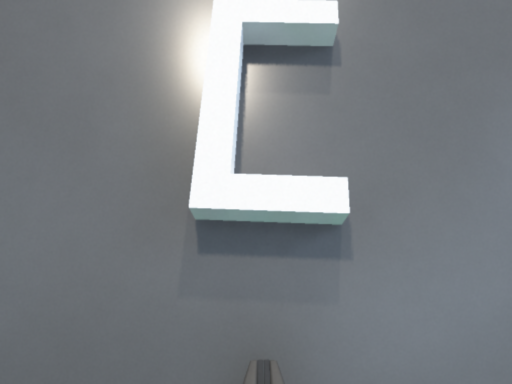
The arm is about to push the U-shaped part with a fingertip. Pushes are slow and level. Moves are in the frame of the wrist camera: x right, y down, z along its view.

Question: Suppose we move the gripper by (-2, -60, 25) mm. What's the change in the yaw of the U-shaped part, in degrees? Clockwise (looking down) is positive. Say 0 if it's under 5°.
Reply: 0
